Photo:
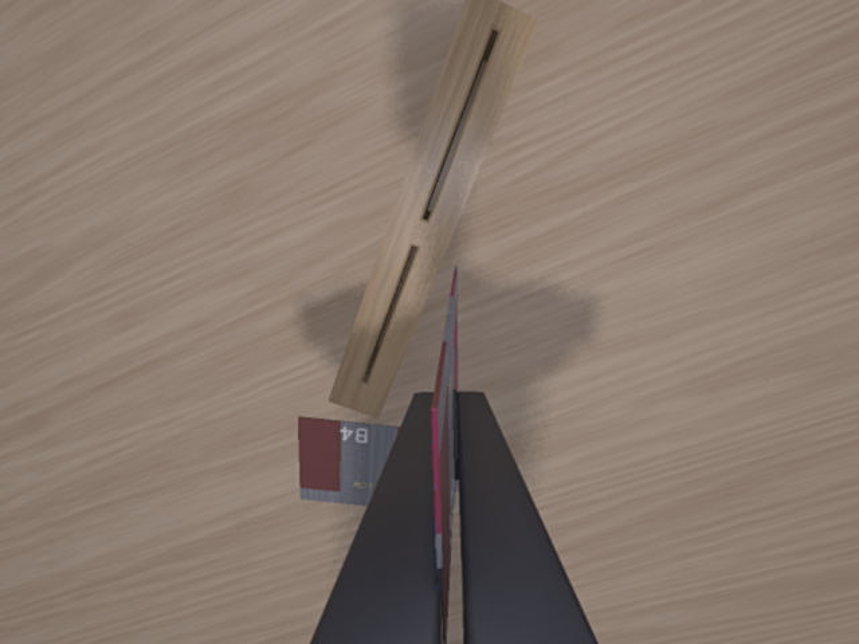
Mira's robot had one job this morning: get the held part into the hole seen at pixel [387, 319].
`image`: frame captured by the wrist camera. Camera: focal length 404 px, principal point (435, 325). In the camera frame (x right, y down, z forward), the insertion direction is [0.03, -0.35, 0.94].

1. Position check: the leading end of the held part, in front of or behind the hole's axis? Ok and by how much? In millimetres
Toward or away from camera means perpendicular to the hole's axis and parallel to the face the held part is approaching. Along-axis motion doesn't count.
behind, 3 mm
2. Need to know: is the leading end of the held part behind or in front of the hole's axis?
behind
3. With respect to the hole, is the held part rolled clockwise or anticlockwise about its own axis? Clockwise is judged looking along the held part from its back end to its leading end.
anticlockwise
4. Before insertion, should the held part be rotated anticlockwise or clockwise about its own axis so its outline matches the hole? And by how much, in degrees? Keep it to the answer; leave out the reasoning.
clockwise, 23°
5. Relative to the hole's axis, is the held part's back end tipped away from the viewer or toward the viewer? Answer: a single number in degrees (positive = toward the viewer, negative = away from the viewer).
-1
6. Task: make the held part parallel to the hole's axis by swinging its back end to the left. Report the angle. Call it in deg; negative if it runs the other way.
-3
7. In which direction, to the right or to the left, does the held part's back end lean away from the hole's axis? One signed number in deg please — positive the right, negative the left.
-3
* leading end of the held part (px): (456, 342)
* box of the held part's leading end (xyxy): [454, 270, 458, 405]
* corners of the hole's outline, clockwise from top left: (411, 247), (417, 249), (366, 383), (361, 381)
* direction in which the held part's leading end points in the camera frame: [0.08, -0.35, 0.93]
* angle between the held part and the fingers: 21°
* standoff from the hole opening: 3 mm
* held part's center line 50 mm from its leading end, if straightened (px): (460, 425)
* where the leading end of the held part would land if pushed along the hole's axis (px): (456, 339)
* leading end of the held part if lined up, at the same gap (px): (386, 322)
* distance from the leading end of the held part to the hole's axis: 25 mm
